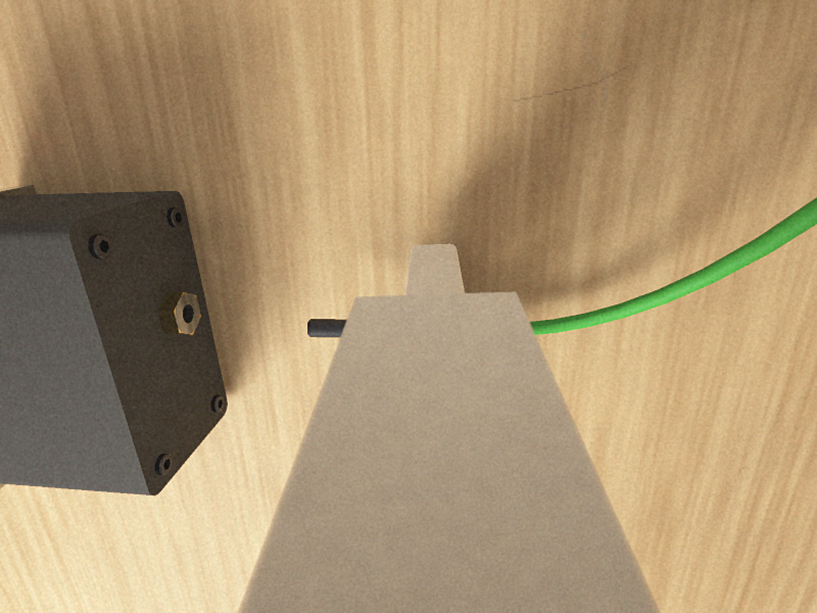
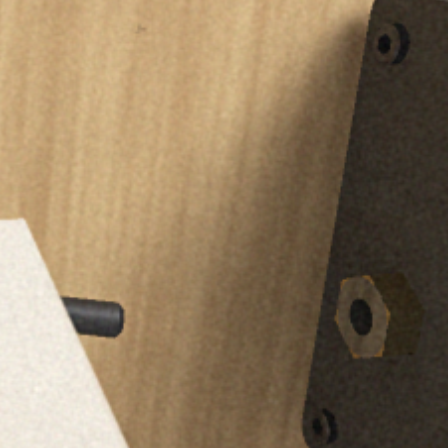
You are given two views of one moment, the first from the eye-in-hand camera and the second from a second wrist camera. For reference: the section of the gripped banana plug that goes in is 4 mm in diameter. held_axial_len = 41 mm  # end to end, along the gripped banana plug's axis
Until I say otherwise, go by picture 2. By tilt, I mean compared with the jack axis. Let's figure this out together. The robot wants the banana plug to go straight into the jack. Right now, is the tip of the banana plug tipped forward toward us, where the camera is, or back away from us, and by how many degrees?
Forward toward us, 9.0 degrees.

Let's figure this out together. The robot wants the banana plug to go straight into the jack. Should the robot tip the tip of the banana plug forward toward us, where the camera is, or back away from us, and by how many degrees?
Back away from us, 9.0 degrees.

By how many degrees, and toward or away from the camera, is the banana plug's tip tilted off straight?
9.0 degrees, toward the camera.

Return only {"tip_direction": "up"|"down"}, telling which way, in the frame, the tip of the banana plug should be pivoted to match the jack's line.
{"tip_direction": "up"}

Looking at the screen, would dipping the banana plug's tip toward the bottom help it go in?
No

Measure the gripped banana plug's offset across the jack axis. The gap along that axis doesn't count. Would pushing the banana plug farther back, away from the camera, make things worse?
No

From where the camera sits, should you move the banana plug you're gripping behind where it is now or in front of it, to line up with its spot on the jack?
Behind

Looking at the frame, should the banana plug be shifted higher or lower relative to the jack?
Lower
